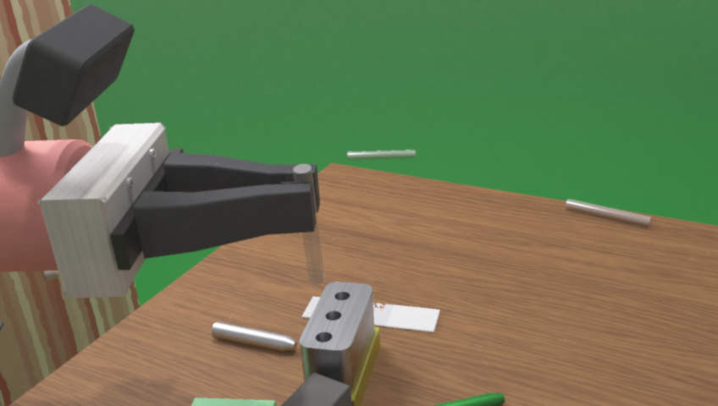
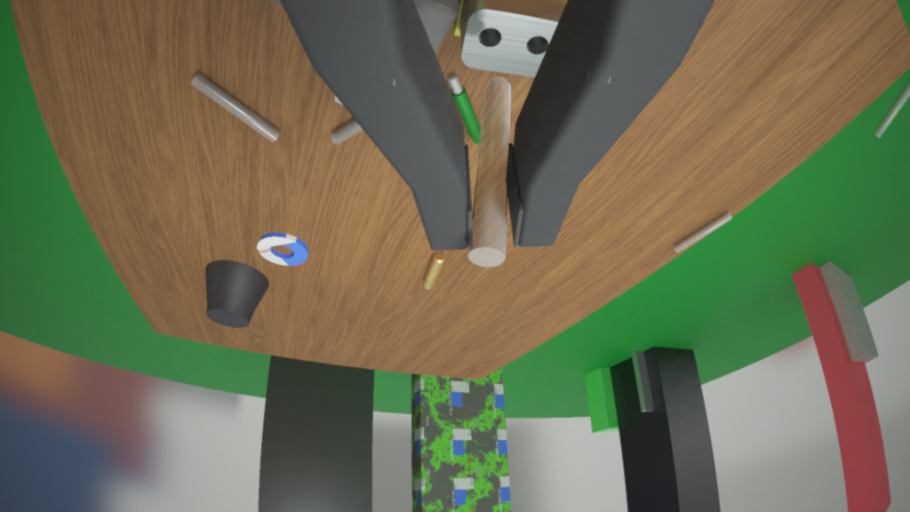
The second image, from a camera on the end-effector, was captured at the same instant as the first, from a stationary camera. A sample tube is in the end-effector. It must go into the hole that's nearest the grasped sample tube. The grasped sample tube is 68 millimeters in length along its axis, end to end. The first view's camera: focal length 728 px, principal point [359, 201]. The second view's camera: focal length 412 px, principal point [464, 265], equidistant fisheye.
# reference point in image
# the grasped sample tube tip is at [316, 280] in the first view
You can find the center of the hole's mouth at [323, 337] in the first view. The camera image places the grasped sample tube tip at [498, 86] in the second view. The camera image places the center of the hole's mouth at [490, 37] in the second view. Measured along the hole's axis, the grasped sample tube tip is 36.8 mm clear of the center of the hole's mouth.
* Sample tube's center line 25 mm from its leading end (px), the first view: [311, 241]
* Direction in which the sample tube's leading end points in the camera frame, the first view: [0.07, 0.83, 0.56]
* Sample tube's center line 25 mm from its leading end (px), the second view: [495, 133]
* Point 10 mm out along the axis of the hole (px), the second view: [492, 49]
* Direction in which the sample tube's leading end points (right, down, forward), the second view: [0.09, -0.86, 0.51]
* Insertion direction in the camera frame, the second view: [-0.04, -0.86, 0.51]
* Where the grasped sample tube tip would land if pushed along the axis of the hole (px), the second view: [489, 36]
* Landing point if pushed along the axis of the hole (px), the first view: [322, 337]
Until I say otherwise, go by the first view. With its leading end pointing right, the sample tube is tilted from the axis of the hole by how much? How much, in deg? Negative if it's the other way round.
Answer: 1
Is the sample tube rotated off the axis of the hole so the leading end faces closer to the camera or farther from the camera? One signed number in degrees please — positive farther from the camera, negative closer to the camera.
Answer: 7
